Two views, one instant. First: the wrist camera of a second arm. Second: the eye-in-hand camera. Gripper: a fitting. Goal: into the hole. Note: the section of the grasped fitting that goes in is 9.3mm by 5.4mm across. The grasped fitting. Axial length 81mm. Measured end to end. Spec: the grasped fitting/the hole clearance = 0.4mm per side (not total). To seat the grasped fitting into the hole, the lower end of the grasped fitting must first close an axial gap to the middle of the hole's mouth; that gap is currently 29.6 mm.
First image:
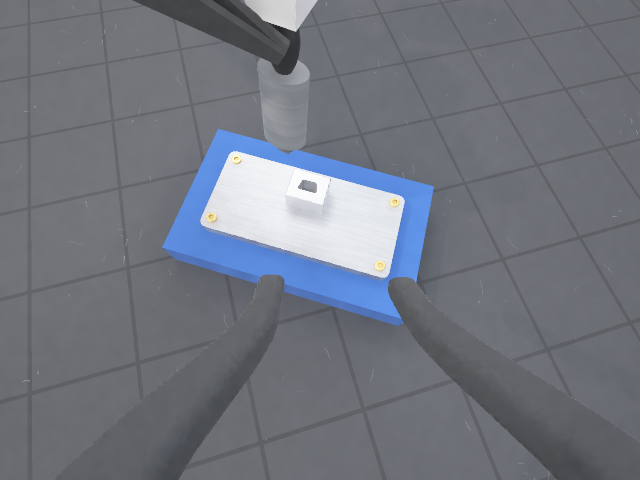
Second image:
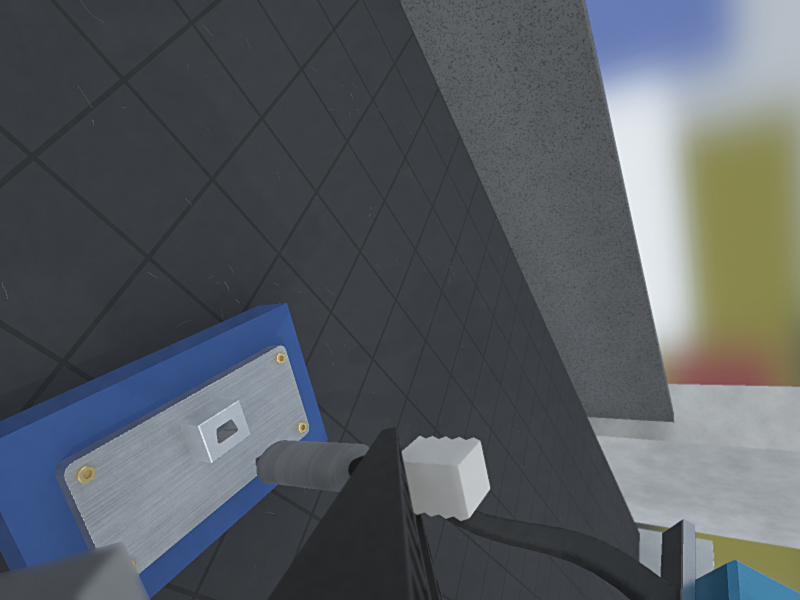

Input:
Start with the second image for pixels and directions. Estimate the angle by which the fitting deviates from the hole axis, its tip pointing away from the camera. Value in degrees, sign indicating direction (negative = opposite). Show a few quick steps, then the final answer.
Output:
If it were straight, the fitting would be seen about 42° from end-on
It's seen about 40° from end-on
Its tail end leans 42 - 40 = 2° nearer to the camera, so its tip points further from the camera
So: 2

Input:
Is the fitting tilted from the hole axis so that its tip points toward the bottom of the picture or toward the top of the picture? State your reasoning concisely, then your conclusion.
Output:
Tip at (259, 459)
50 mm back along its center line: (376, 469)
If it were straight, that would be at (378, 478)
The difference has a component of 8.9 px toward the top of the picture
At about 3.73 px/mm, that's 8.9 / 3.73 = 2.4 mm
Its tail end leans asin(2.4 / 50) = 3° that way, so its tip points toward the bottom of the picture
So: down

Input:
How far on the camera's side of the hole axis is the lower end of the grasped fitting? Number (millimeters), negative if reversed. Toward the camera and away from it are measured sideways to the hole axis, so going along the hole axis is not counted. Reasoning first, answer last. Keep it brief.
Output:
The second image: tip at (259, 459), hole at (226, 430)
The first image: tip at (285, 150), hole at (308, 186)
Let g be the gap along the axis, d the offset away from the second image's camera, and s the offset downward in the second image
s ≈ 8.3 mm
In the second image it looks 12.6 mm out along the axis: 0.62 g + 0.79 d - 0.03 s = 12.6
In the first image it looks 14.6 mm out along the axis: 0.48 g - 0.69 d - 0.54 s = 14.6
Solving: g = 29.7 mm, d = -7.0 mm
So: 7.0

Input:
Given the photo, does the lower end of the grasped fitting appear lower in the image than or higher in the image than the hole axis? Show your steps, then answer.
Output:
Tip at (259, 459), hole at (226, 430)
Gap along the axis ≈ 29.6 mm
Pushed straight in, it lands at (205, 451)
Its miss has a component of 23.1 px toward the bottom of the picture
Scale that way ≈ 2.77 px/mm
Offset = 23.1 / 2.77 = 8.3 mm
So: lower
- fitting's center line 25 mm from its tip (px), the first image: (284, 108)
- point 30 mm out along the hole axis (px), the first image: (310, 152)
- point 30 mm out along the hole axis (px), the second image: (280, 437)
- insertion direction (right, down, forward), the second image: [-0.84, 0.07, 0.54]
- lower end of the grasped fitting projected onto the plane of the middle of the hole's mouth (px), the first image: (287, 184)
